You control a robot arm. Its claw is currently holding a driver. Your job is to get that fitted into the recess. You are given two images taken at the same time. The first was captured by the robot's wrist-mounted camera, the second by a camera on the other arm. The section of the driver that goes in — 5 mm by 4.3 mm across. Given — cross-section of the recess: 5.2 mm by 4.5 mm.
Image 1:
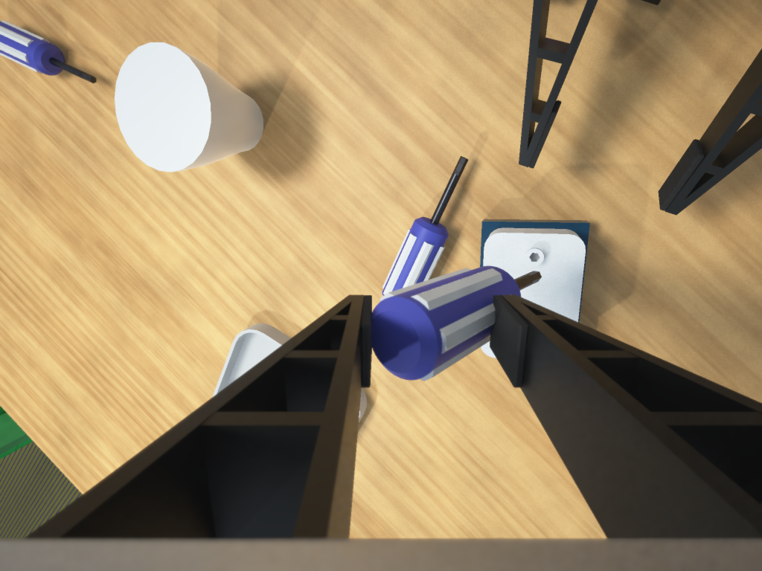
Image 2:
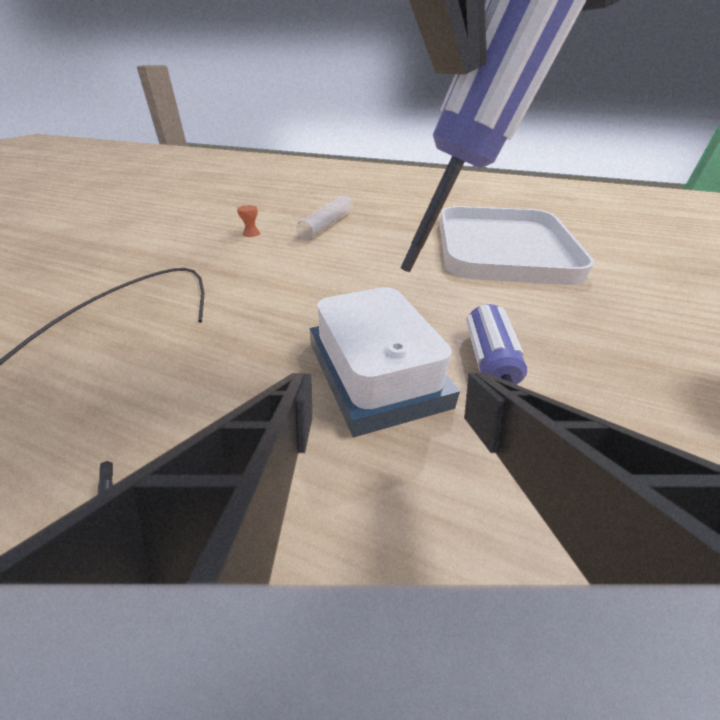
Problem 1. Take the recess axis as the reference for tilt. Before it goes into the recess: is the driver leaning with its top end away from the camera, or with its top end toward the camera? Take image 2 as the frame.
away
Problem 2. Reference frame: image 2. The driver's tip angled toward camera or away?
toward
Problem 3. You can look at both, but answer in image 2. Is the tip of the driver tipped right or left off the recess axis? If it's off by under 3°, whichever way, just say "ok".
left
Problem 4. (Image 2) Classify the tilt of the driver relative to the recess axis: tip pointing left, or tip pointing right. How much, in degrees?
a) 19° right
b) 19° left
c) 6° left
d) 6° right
b
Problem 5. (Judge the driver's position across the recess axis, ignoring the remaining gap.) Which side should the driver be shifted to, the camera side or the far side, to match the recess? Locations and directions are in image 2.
The camera side, 0.8 mm.
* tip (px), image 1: (536, 276)
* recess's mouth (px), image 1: (534, 257)
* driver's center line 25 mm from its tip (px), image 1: (512, 287)
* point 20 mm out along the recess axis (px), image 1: (535, 265)
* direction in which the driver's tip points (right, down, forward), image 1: [0.64, -0.19, 0.74]
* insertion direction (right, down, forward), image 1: [0.32, -0.25, 0.91]
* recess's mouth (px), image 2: (397, 346)
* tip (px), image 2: (405, 269)
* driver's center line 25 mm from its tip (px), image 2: (435, 205)
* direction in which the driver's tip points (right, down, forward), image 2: [-0.35, 0.77, 0.53]
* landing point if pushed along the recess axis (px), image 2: (396, 345)
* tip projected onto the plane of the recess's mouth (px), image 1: (534, 259)
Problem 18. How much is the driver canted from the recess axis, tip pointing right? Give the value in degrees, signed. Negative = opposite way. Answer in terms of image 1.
22
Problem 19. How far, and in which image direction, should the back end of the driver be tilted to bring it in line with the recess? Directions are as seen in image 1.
22° to the right
